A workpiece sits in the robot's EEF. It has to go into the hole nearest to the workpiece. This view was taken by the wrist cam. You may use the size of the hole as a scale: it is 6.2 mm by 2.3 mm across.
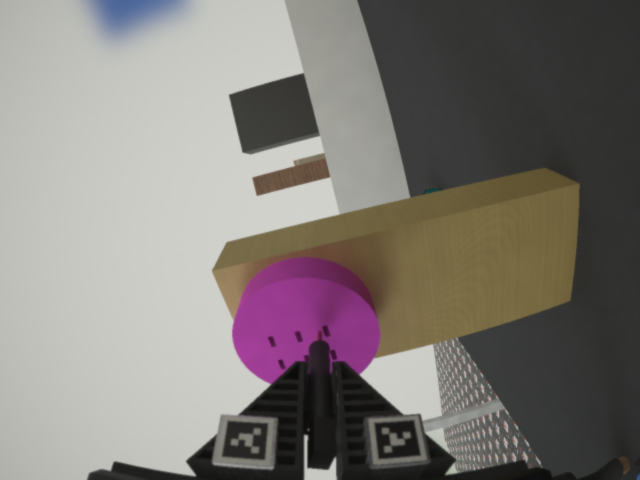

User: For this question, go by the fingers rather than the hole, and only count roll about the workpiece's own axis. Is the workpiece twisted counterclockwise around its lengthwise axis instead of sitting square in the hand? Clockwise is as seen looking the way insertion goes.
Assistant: no

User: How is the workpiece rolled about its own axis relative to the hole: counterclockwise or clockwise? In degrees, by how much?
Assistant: clockwise, 27 deg

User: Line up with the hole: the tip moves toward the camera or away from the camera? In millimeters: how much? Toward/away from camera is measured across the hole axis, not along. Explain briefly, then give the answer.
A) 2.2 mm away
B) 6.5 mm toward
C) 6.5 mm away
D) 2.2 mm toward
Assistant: Tip at [318, 335], hole at [326, 331]
Gap along the axis ≈ 0.2 mm
Pushed straight in, it lands at [318, 335]
Its miss has a component of 4.0 px away from the camera
Scale that way ≈ 1.83 px/mm
Offset = 4.0 / 1.83 = 2.2 mm
=> D

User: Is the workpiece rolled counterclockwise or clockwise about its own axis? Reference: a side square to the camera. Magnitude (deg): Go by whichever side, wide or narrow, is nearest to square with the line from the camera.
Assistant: clockwise, 13 deg
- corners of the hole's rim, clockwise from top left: [321, 326], [327, 325], [330, 336], [325, 337]
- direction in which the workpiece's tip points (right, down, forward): [-0.02, -0.40, 0.91]
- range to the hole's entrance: 15.4 cm
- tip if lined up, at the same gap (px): [326, 331]
